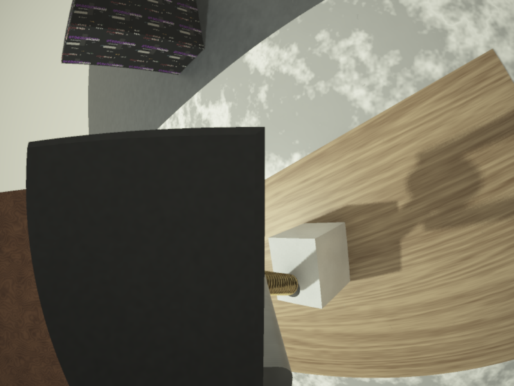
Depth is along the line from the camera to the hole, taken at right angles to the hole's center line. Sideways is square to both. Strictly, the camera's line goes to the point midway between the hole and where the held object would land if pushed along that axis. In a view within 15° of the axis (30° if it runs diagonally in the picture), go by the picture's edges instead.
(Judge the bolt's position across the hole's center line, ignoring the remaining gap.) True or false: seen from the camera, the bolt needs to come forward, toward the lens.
False
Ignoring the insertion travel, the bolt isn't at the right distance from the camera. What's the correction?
Move it farther from the camera.
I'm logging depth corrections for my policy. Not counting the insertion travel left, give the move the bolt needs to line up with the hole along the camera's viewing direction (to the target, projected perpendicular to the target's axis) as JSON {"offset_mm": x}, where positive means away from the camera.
{"offset_mm": 3.5}
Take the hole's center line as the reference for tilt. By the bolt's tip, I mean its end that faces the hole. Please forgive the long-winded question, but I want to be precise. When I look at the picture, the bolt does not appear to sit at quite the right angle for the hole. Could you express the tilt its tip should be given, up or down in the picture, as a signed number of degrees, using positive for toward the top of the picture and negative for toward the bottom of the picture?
+20°
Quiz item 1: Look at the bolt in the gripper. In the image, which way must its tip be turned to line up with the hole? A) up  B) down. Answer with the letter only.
A
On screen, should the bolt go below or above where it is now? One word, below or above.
below
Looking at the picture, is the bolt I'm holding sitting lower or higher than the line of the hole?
higher
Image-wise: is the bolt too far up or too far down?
Too far up
